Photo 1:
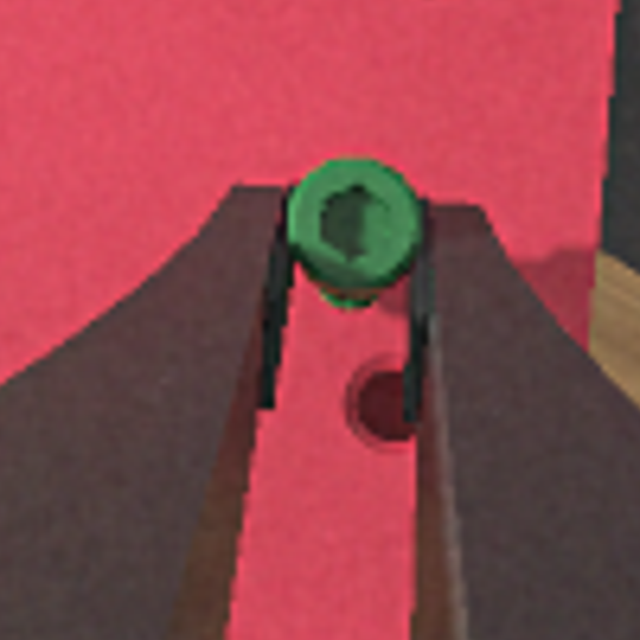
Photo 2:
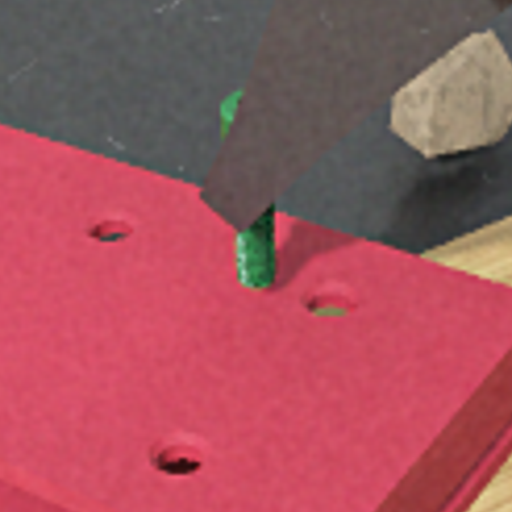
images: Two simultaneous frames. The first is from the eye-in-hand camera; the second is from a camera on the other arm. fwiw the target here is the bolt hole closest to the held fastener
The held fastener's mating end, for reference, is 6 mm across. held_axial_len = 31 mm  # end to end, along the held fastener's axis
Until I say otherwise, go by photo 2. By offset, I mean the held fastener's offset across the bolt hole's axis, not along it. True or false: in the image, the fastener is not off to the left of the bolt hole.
False
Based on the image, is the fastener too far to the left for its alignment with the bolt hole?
Yes
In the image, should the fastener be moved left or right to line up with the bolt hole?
Right
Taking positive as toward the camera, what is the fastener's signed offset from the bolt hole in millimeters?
-1.0 mm
